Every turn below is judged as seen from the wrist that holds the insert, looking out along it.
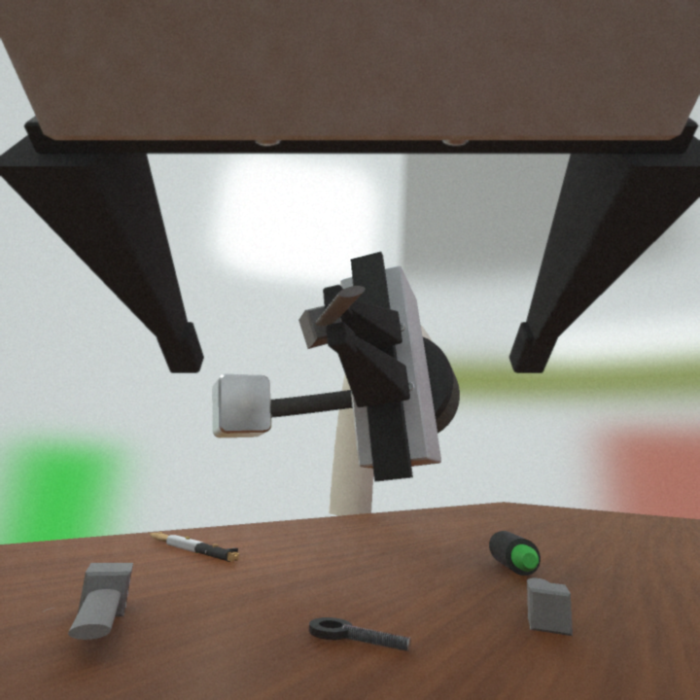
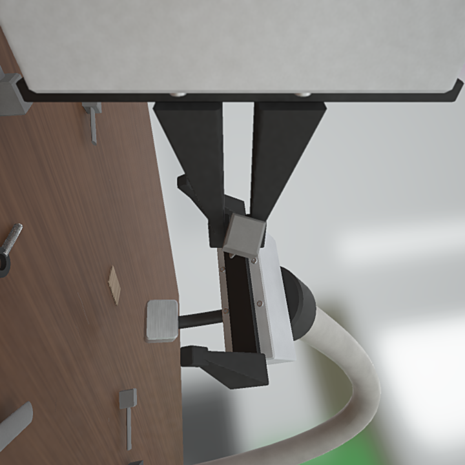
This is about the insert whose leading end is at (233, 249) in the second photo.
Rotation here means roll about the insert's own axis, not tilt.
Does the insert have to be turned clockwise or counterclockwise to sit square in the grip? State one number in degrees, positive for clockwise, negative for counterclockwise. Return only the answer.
-15
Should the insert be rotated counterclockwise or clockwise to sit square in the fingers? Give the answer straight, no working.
counterclockwise
